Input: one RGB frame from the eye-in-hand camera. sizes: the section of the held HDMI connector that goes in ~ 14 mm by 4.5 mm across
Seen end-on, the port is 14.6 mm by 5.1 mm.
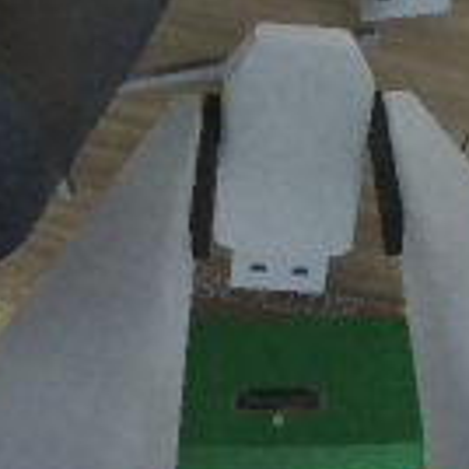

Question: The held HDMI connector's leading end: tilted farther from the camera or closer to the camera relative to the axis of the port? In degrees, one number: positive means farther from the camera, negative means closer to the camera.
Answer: -4
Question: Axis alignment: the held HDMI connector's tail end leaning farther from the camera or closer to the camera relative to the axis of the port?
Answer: farther
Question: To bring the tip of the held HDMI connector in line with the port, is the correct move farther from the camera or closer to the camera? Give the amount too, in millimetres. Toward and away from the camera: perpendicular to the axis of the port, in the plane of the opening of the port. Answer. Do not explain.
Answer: farther, 1.7 mm
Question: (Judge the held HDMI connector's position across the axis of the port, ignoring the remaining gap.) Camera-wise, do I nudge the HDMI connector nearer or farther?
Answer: farther
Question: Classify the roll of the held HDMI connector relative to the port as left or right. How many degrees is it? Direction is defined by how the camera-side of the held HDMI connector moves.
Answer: 0 degrees
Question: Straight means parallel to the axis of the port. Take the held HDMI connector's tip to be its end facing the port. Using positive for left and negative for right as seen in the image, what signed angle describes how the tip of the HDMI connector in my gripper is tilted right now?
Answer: 6°
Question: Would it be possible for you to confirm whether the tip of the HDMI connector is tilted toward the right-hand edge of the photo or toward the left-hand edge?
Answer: It is tilted toward the left-hand edge.
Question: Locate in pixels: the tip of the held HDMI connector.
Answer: (276, 282)
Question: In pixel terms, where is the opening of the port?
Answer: (278, 397)
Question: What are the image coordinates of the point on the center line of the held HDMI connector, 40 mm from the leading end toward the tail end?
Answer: (302, 48)
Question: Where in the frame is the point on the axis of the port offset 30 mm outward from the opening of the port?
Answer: (274, 273)
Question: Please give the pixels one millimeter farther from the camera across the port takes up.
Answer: 4.2
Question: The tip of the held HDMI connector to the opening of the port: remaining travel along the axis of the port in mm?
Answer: 29.7 mm
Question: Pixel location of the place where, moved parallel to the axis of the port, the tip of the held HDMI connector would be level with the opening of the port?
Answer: (279, 405)
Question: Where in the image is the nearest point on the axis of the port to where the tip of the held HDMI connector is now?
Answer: (274, 274)
